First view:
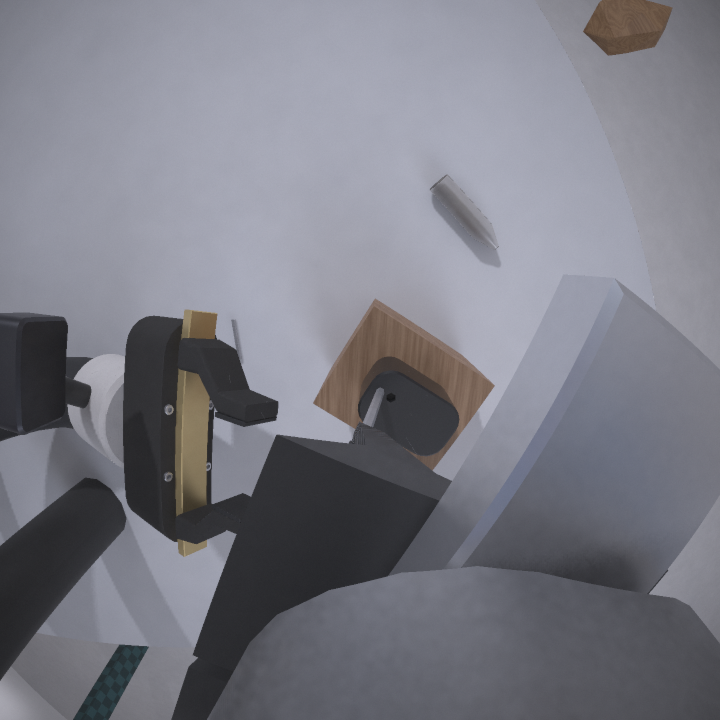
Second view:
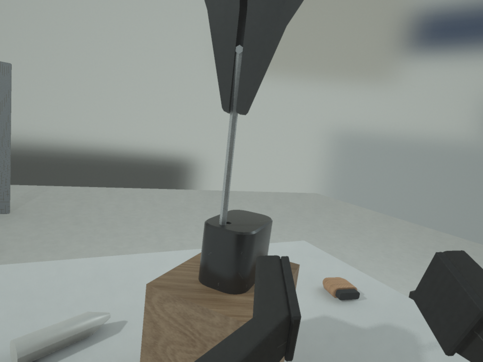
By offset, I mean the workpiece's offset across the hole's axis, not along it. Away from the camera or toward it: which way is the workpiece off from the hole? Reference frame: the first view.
toward

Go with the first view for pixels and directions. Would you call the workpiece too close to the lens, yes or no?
Yes

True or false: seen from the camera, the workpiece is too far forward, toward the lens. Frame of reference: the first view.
True

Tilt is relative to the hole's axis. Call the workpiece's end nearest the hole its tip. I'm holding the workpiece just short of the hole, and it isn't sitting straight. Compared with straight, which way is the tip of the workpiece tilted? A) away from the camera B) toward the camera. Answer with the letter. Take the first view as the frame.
A

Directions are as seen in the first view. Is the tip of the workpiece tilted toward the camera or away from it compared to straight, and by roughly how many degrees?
Away from the camera, 2°

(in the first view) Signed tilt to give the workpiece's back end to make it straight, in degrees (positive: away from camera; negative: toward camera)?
+2°

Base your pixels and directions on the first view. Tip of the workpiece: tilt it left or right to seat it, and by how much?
Left by 6°

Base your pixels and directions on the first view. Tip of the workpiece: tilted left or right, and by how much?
Right by 6°

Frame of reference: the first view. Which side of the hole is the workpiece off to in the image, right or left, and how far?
Left, 3.9 mm
